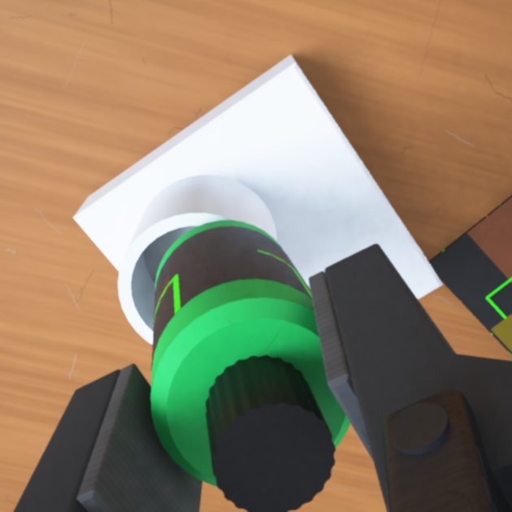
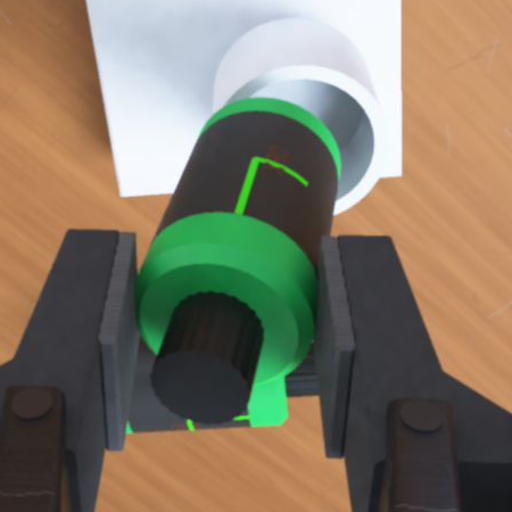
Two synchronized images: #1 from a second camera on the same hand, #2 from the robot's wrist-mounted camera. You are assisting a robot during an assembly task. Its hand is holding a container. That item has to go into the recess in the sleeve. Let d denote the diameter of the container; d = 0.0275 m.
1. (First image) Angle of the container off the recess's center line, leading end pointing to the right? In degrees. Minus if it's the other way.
-6
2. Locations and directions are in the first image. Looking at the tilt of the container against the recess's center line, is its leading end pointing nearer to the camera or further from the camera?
further
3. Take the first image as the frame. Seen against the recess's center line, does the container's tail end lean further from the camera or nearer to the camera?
nearer
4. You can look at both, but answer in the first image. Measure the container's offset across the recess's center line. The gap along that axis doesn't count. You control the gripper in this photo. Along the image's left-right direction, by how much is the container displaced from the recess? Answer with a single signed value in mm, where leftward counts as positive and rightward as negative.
-4.8 mm
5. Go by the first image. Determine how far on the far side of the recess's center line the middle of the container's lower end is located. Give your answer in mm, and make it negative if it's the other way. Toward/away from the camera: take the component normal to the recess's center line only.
-3.7
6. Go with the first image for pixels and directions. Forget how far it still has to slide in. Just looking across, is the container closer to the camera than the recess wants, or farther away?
closer
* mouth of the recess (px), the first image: x=200, y=289
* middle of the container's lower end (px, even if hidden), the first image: x=224, y=284
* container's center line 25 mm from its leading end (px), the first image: x=238, y=333
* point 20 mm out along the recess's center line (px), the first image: x=192, y=341
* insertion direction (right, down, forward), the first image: [-0.01, -0.33, 0.94]
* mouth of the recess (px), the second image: x=299, y=147
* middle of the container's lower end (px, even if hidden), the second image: x=268, y=156
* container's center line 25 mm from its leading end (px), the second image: x=245, y=234
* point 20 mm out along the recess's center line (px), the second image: x=306, y=201
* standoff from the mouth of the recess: 3.6 mm
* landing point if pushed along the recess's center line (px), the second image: x=267, y=147
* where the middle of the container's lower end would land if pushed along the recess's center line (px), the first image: x=224, y=276
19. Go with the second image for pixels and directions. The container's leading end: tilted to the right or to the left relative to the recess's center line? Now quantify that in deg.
11 deg right
